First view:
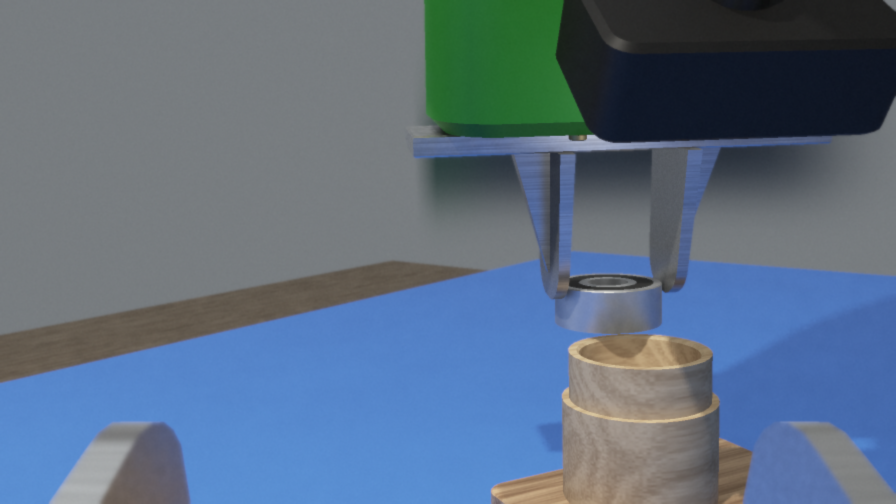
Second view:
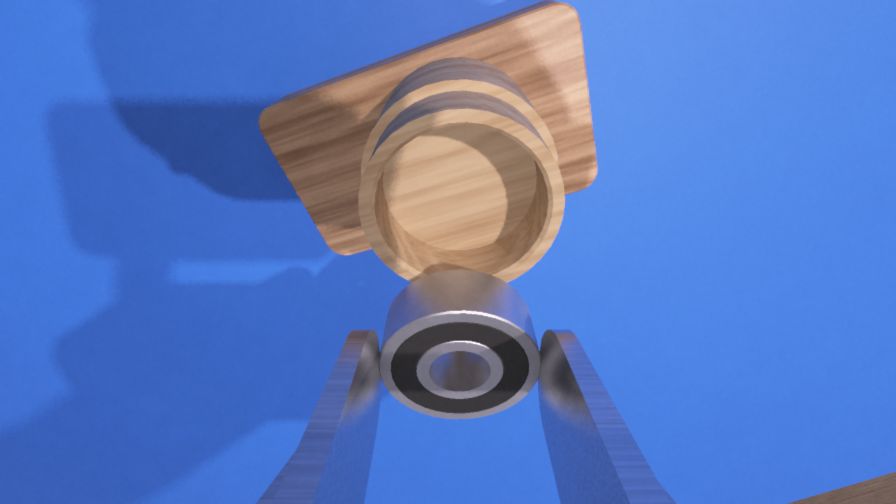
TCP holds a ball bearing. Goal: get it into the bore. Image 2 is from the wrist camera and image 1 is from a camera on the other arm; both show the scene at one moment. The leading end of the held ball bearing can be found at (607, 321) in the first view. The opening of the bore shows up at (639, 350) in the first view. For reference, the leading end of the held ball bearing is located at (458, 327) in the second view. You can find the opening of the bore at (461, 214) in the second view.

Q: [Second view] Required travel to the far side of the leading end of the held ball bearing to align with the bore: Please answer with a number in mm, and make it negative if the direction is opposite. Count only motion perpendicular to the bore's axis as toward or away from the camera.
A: -28.2
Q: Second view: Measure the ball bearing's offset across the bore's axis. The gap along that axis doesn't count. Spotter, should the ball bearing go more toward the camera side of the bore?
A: Yes
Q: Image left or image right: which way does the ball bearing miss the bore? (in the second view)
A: Image left
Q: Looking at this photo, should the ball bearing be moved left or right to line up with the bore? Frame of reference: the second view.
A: It should be moved right.
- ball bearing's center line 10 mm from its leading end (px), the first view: (607, 290)
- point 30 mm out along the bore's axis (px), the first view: (639, 245)
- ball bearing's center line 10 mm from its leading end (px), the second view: (459, 361)
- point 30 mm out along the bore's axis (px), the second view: (467, 324)
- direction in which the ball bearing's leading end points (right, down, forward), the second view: [0.00, -0.56, 0.83]
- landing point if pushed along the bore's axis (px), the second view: (458, 320)
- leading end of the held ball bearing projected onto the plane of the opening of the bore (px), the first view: (607, 328)
